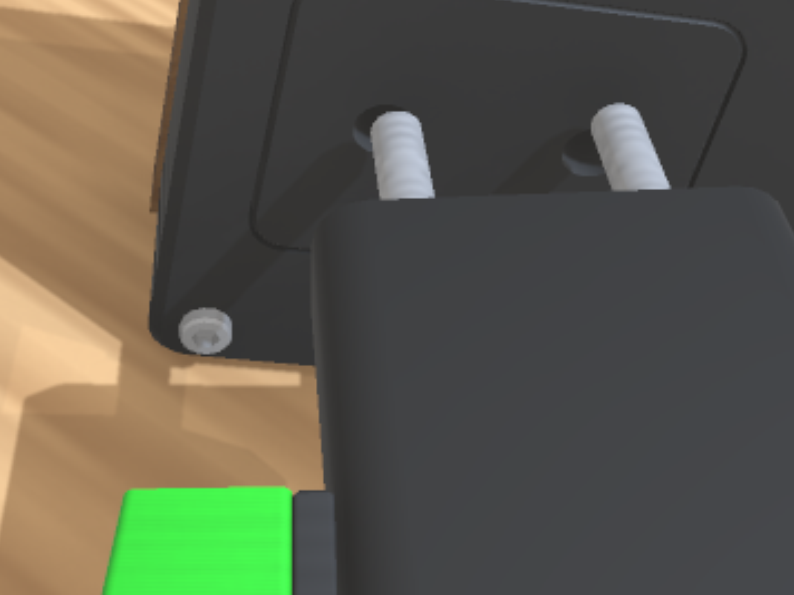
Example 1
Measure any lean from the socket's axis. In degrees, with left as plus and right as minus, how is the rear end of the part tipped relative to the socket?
-2°
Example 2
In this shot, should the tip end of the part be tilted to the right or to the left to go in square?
It should be tilted to the right.
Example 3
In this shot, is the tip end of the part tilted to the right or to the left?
It's tilted to the left.
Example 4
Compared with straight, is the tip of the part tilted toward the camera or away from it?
The tip is tilted 3° away from the camera.
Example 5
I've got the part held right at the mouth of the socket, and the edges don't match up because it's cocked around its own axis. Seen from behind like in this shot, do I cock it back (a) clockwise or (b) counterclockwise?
a
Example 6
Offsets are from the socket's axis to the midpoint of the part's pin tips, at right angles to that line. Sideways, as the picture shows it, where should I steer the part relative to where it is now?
Further left
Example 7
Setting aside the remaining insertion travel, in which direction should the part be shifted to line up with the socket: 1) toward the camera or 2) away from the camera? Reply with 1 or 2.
2
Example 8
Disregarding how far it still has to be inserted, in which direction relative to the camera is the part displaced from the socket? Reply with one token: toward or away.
toward
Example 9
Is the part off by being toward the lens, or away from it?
Toward the lens, 3.4 mm.
